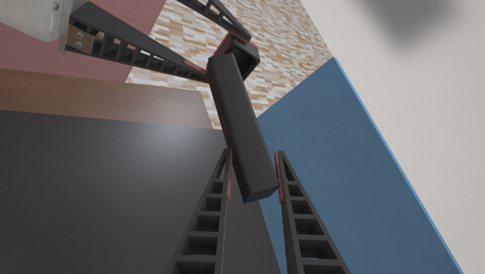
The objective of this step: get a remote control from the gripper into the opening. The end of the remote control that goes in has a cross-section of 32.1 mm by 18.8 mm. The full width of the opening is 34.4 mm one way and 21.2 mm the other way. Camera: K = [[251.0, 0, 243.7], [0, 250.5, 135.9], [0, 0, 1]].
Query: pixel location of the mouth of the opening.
(232, 71)
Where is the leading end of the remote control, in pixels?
(220, 69)
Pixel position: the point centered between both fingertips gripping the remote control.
(253, 152)
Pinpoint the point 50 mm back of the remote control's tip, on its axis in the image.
(239, 128)
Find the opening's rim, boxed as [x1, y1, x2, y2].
[209, 47, 255, 91]
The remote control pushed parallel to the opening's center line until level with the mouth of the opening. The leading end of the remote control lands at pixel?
(220, 61)
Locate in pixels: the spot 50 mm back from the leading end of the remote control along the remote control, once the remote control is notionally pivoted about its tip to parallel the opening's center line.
(221, 115)
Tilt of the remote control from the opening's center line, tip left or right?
Left
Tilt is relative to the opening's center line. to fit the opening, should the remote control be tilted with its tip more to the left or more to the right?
right
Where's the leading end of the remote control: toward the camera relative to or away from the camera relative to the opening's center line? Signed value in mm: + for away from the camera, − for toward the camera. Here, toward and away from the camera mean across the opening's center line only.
-8.7
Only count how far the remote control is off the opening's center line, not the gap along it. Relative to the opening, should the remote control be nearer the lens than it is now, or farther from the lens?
Farther
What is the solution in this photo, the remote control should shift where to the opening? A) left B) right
B
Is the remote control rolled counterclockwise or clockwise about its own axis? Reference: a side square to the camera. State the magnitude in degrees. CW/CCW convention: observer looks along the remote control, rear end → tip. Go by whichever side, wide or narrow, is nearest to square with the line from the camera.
Clockwise, 13 degrees
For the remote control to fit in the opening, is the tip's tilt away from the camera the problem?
No
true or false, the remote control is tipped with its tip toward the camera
true
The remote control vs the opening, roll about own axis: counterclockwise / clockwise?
Counterclockwise
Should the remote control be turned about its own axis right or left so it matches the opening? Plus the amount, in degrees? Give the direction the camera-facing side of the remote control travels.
Right, 33 degrees
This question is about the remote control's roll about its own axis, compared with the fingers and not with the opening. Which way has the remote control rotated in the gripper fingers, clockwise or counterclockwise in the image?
Clockwise
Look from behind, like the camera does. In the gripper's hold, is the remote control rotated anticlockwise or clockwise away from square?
It's rotated clockwise by 4 degrees.
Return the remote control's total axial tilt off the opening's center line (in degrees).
23 degrees
